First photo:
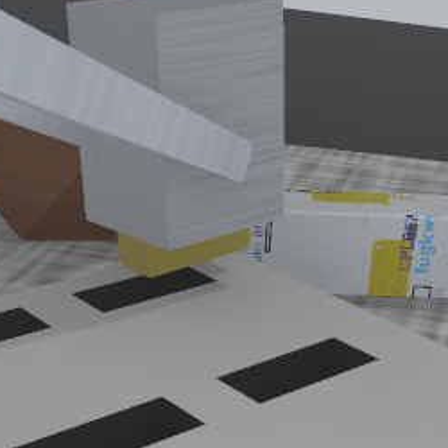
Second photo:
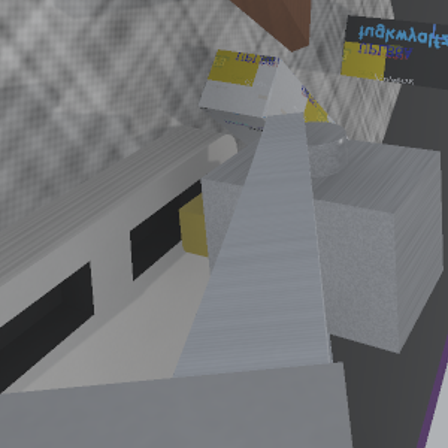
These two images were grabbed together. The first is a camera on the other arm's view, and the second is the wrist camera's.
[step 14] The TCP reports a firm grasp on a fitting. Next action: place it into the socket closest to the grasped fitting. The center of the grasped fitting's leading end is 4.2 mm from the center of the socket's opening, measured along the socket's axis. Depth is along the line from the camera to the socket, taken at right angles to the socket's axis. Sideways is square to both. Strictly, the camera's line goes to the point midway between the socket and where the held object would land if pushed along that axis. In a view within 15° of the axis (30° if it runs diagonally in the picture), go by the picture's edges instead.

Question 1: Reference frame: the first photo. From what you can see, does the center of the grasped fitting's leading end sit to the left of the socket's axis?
No
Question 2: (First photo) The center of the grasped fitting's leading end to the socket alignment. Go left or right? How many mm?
Left, 8.9 mm
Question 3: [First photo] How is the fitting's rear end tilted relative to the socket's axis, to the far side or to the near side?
Far side
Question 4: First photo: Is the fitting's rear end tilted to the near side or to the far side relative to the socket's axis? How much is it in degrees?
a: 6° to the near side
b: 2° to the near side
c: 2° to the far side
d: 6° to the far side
c
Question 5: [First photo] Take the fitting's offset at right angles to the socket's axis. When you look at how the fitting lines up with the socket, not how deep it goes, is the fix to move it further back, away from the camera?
No
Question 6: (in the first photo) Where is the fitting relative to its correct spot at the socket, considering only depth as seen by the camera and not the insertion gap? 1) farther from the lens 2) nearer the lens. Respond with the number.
1
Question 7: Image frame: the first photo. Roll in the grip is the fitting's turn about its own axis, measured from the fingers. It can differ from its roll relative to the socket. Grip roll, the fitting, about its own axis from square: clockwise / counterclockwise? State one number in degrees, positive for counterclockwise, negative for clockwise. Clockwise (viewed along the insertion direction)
0
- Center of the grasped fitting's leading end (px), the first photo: (186, 257)
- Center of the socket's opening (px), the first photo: (145, 287)
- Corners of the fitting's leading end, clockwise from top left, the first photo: (123, 266), (219, 238), (247, 248), (150, 278)
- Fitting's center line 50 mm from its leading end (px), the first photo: (174, 19)
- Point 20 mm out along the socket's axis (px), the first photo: (146, 198)
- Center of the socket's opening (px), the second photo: (172, 223)
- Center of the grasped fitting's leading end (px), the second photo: (213, 203)
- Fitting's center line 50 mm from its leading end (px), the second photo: (404, 241)
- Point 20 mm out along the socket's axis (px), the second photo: (245, 243)
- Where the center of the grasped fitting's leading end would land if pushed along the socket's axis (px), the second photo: (199, 199)
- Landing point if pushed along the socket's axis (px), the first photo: (186, 275)
